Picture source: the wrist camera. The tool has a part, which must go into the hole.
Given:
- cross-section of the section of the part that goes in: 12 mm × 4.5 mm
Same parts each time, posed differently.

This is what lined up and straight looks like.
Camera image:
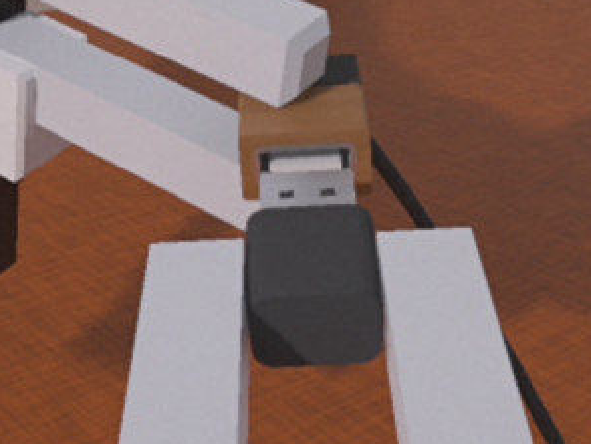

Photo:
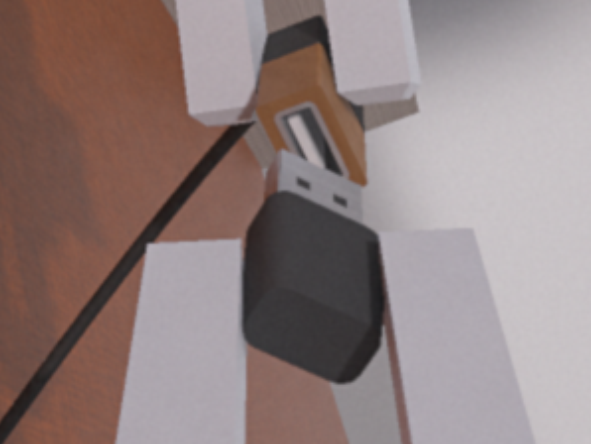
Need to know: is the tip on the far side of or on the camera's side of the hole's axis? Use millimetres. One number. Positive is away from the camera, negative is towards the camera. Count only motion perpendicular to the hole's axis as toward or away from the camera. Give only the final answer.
-3.3
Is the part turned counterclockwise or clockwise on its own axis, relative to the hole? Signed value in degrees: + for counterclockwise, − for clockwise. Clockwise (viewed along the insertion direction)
38
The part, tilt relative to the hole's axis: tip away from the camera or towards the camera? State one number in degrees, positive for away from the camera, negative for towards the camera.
-2
